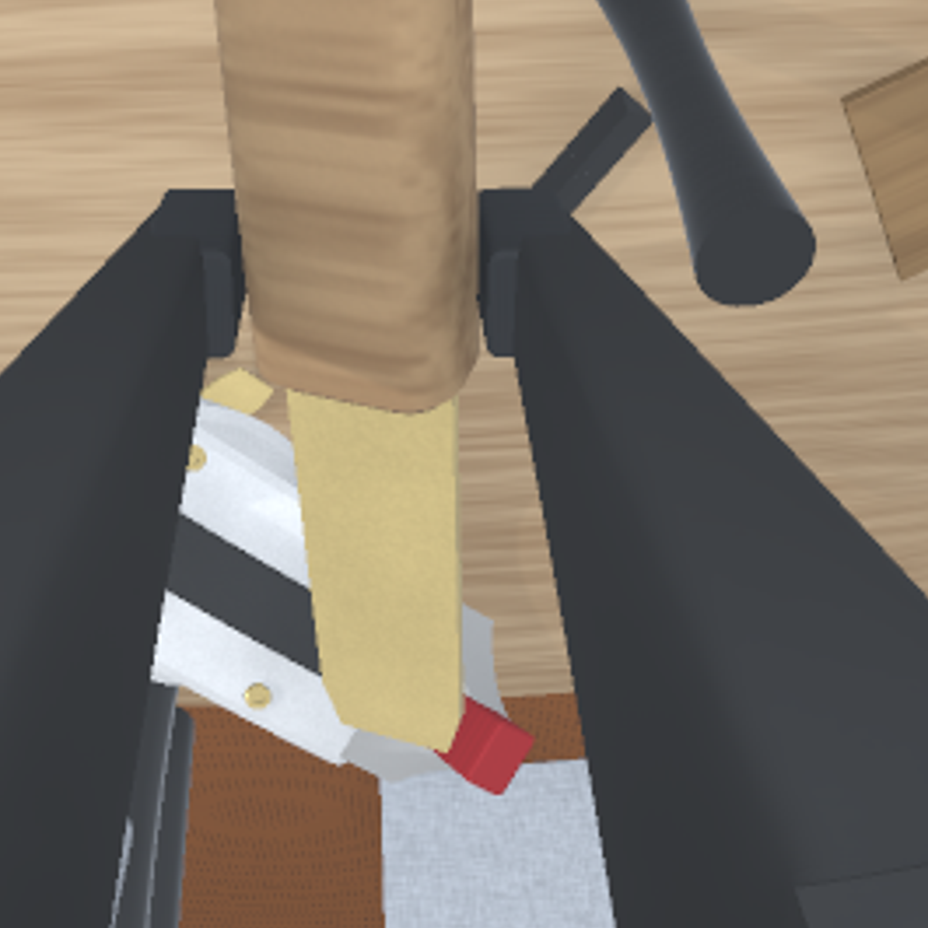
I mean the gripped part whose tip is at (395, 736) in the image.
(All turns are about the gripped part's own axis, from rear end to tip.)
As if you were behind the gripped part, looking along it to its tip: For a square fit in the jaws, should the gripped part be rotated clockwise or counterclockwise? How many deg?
counterclockwise, 23°
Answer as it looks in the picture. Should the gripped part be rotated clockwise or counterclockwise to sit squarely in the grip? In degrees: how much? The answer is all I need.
counterclockwise, 23°
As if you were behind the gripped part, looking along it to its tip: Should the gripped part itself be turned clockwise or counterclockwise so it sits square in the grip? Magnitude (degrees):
counterclockwise, 23°
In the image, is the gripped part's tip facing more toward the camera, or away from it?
away
